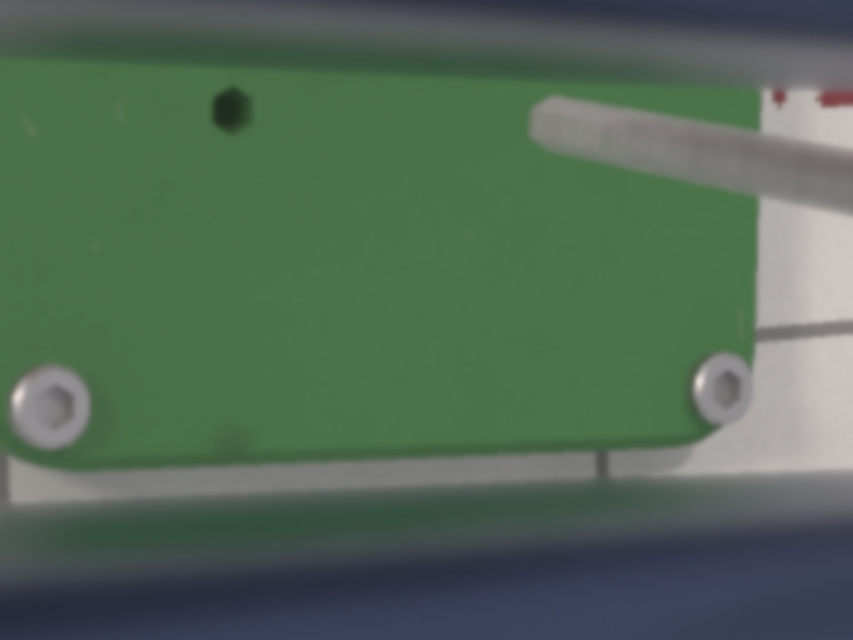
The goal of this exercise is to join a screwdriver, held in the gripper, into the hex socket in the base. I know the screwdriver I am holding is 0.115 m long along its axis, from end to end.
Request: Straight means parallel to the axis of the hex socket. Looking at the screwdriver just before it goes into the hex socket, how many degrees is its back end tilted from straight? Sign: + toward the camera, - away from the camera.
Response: +4°
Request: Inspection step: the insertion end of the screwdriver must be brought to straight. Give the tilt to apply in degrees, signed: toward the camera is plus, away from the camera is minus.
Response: 4°
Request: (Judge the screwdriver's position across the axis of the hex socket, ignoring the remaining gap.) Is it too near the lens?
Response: No
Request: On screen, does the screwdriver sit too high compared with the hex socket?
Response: No
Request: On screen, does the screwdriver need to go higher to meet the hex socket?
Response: Yes
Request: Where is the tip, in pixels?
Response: (549, 123)
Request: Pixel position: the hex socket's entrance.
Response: (232, 111)
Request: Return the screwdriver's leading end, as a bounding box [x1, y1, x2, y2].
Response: [527, 97, 570, 148]
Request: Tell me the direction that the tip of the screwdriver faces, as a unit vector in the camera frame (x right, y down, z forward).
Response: [-0.47, -0.14, 0.87]
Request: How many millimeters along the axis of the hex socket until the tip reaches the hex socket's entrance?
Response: 41.9 mm
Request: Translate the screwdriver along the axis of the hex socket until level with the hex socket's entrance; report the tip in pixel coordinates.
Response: (273, 127)
